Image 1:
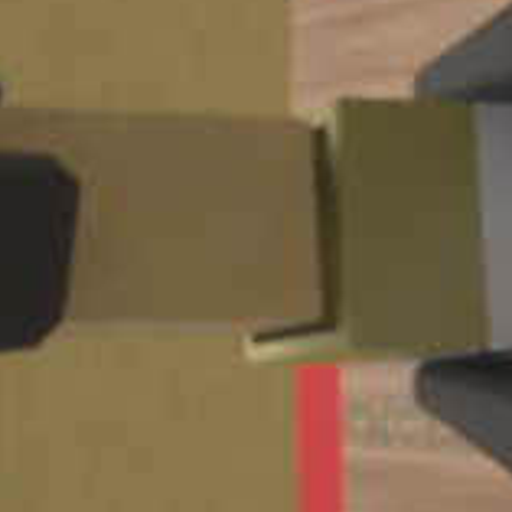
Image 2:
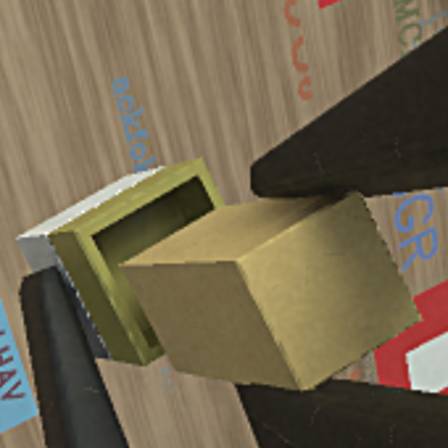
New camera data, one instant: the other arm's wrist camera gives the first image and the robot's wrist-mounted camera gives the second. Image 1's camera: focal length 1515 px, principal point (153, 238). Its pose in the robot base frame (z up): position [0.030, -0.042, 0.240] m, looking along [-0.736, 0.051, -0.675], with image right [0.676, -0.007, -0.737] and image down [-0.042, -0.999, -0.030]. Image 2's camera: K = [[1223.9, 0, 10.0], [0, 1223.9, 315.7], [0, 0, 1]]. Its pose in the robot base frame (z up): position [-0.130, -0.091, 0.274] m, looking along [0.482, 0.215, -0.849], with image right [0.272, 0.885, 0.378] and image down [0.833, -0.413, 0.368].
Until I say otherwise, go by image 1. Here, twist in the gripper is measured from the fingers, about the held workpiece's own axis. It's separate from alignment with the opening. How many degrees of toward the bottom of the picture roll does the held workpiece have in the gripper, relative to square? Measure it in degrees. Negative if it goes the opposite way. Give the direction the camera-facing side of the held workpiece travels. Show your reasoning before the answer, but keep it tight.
Across its tip, its midline runs from (271, 139) to (280, 328)
Square in the fingers, that would run from (292, 142) to (260, 320)
So it's rolled about 30° toward the top of the picture
=> -30
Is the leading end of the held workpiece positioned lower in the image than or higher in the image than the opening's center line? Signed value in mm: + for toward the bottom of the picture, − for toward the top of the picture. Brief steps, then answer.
Tip at (276, 233), opening at (287, 239)
Gap along the axis ≈ 2.9 mm
Pushed straight in, it lands at (309, 233)
Its miss has a component of 6.1 px toward the top of the picture
Scale that way ≈ 12.27 px/mm
Offset = 6.1 / 12.27 = 0.5 mm
=> -0.5
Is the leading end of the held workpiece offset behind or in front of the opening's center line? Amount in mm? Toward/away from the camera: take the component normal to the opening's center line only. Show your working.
Image 1: tip at (276, 233), opening at (287, 239)
Image 2: tip at (196, 289), opening at (174, 261)
Let g be the gap along the axis, d the offset away from image 1's camera, and s the offset downward in image 1
s ≈ -0.5 mm
In image 1 it looks 0.9 mm out along the axis: 0.9 g + 0.43 d = 0.9
In image 2 it looks 3.6 mm across the axis (down is positive): -0.95 d + 0.31 s = 3.6
Solving: g = 2.9 mm, d = -4.0 mm
=> 4.0 mm in front
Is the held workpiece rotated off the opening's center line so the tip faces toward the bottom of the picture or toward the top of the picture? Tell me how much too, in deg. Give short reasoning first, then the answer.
Tip at (276, 233)
10 mm back along its center line: (158, 231)
If it were straight, that would be at (158, 231)
The difference has a component of 0.0 px toward the top of the picture
At about 12.93 px/mm, that's 0.0 / 12.93 = 0.0 mm
Its rear end leans asin(0.0 / 10) = 0° that way
=> 0°
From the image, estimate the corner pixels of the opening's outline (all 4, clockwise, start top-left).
(243, 159), (327, 120), (339, 330), (252, 346)
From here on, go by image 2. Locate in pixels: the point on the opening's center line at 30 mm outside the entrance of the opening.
(282, 256)
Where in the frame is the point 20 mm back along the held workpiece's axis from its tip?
(268, 289)
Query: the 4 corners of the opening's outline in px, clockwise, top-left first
(90, 235), (198, 174), (254, 286), (150, 349)
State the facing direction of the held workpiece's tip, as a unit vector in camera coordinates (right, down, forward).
[-0.25, -0.03, 0.97]
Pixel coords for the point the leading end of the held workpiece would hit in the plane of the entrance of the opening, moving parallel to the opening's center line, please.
(187, 288)
